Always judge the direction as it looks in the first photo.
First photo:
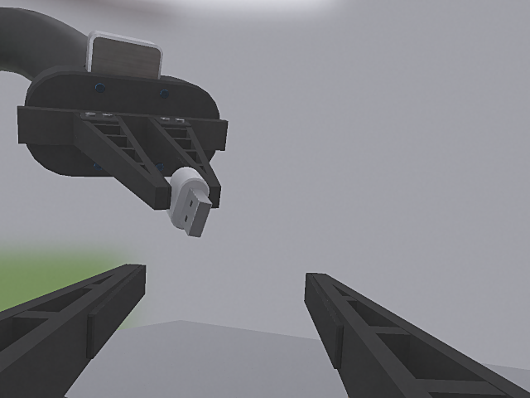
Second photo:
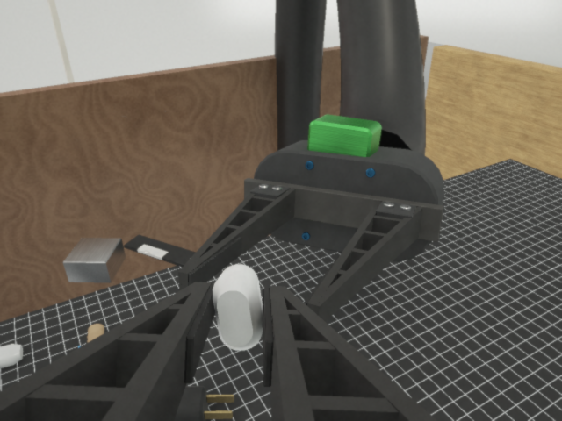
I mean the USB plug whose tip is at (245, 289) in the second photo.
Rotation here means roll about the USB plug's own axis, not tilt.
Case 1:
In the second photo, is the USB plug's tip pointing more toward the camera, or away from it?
away
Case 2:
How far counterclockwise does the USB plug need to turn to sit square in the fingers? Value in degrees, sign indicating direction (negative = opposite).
12
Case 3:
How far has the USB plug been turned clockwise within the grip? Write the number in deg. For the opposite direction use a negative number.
12
